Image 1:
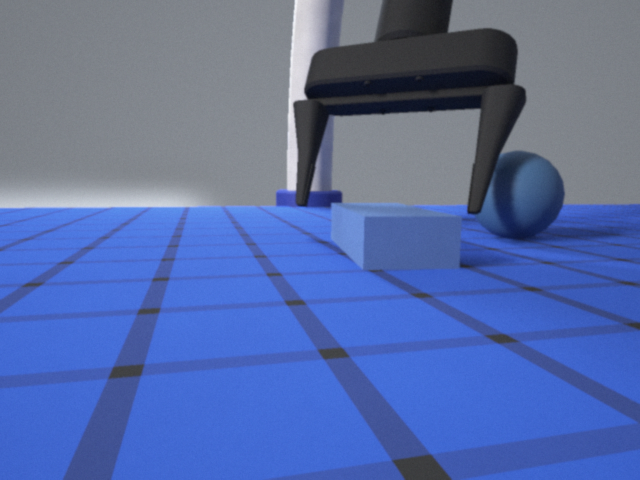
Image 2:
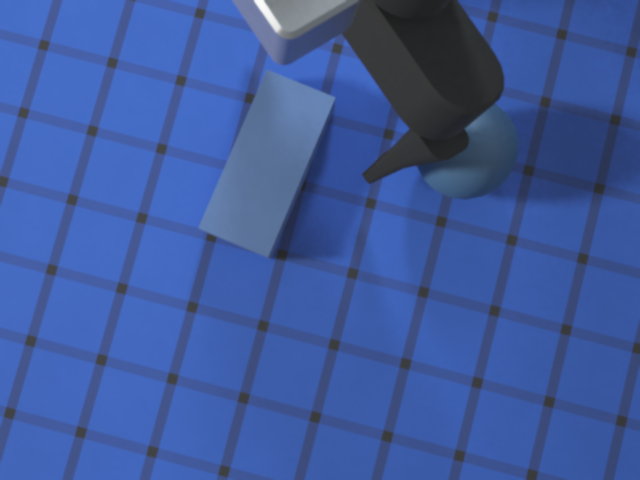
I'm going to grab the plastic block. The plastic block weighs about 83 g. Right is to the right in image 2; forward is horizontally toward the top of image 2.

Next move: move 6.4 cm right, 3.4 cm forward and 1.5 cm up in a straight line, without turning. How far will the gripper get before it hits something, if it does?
About 1.8 cm
